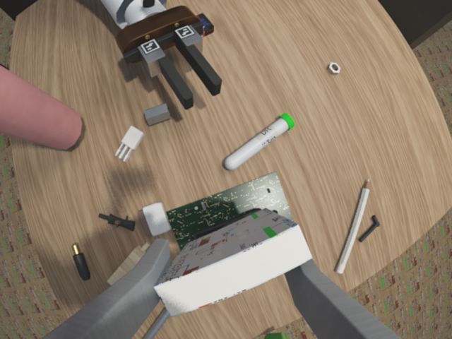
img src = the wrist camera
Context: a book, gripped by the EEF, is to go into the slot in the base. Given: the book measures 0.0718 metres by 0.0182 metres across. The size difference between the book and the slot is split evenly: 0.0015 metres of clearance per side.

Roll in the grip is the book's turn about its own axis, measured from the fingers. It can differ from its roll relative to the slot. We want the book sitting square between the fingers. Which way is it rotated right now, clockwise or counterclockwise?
Right now it's rotated counterclockwise, by 25.9°.

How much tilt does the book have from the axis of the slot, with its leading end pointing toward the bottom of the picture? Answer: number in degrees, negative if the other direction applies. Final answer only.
-0.5

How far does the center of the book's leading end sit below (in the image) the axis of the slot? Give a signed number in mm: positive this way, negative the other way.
-7.9

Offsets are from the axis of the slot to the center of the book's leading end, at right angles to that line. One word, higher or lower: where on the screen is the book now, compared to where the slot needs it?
higher

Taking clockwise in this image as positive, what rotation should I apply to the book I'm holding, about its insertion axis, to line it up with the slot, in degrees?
+4.7°

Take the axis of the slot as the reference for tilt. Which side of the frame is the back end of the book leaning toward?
Left

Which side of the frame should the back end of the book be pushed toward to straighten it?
Right

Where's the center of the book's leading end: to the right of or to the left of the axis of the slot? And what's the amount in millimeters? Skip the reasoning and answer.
4.4 mm left

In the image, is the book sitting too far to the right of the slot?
No
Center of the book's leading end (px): [230, 236]
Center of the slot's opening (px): [231, 232]
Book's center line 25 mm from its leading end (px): [230, 243]
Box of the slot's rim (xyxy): [195, 211, 266, 252]
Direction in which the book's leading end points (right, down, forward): [0.01, 0.08, 1.00]

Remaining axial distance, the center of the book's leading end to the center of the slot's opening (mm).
Hard to tell from nearly end-on: probably 53 to 80 mm. A look from the side would help.
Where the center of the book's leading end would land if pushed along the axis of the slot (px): [227, 225]
